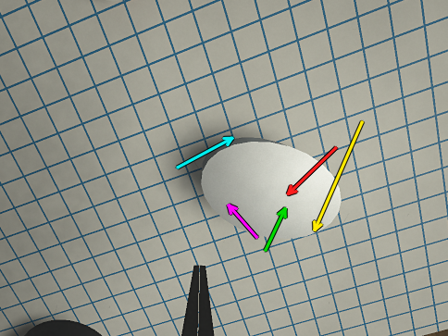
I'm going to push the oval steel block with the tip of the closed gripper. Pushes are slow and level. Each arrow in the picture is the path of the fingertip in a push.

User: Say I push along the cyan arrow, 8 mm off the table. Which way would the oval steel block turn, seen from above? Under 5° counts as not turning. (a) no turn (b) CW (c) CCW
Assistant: b
